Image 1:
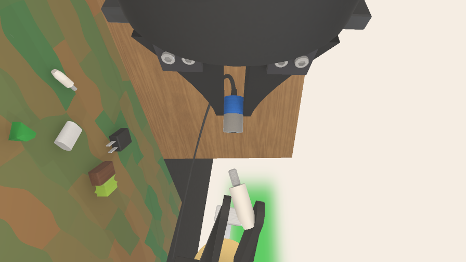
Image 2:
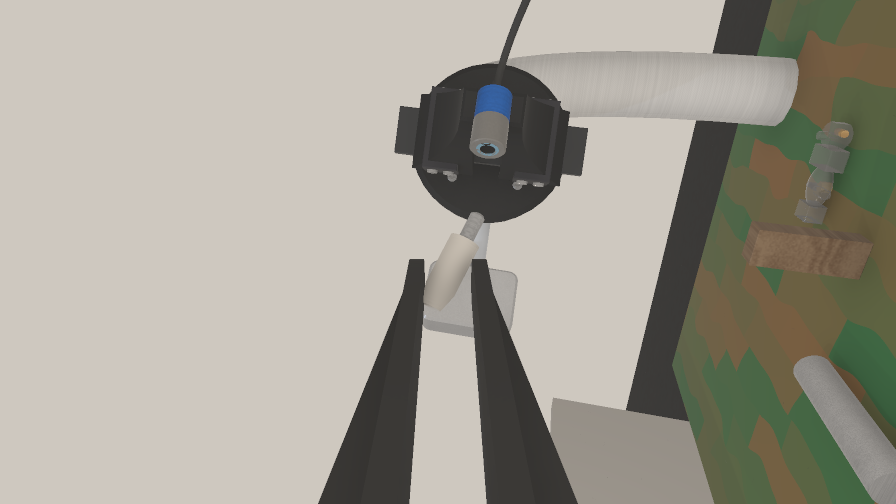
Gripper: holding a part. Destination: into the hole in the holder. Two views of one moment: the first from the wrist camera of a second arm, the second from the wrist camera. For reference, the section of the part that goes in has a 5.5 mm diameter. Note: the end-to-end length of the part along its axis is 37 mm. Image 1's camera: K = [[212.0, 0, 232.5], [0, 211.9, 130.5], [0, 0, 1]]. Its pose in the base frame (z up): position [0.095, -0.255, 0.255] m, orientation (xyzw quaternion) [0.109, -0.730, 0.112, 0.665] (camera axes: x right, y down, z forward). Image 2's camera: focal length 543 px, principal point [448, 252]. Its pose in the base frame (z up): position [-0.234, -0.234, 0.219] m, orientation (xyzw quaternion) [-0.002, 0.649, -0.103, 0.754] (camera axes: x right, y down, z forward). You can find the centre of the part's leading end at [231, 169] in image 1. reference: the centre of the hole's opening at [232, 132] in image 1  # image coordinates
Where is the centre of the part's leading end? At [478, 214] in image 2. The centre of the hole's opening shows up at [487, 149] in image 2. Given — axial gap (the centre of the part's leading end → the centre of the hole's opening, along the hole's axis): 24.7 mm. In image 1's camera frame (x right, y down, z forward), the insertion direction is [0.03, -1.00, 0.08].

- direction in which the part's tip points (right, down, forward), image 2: [0.45, -0.87, 0.21]
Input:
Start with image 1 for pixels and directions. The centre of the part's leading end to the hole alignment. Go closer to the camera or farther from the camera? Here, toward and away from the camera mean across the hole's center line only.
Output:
farther
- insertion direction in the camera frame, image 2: [0.14, -0.92, 0.36]
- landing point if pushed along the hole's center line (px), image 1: [232, 131]
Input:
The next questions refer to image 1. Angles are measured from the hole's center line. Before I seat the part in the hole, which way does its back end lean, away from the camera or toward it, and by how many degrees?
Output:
Toward the camera, by 7.3 degrees.
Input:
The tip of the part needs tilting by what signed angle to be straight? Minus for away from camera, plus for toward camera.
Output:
+7.3°
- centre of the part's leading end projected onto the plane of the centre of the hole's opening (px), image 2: [486, 155]
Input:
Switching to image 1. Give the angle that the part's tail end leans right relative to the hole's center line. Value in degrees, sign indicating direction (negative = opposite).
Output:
18.7
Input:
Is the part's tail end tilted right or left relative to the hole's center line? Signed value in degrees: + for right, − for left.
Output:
18.7
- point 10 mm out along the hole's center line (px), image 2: [484, 173]
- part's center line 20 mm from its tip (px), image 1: [241, 199]
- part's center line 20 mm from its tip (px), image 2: [453, 263]
